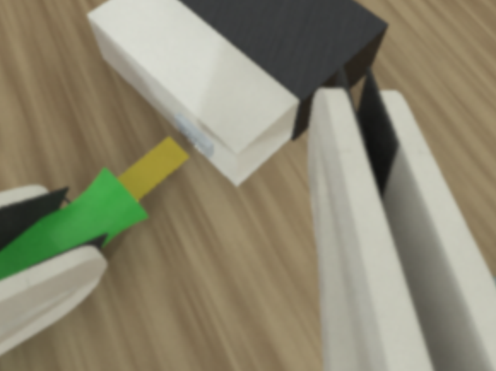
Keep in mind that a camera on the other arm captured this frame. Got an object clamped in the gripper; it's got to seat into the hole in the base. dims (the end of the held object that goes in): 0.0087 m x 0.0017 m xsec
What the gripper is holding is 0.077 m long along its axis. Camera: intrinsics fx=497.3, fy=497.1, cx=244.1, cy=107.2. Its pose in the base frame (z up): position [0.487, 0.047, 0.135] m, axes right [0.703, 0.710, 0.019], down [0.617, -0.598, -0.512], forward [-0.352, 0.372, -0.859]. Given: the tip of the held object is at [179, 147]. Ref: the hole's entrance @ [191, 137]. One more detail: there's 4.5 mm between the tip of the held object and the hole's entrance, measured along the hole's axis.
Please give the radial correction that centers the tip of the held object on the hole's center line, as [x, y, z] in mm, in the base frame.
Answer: [-0.1, 0.0, -0.1]
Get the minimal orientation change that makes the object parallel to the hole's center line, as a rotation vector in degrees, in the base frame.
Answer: [0, 0, 0]
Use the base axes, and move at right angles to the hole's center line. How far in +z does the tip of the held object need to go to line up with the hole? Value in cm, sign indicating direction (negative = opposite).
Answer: 0.0
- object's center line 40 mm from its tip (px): [55, 250]
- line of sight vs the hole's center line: 75°
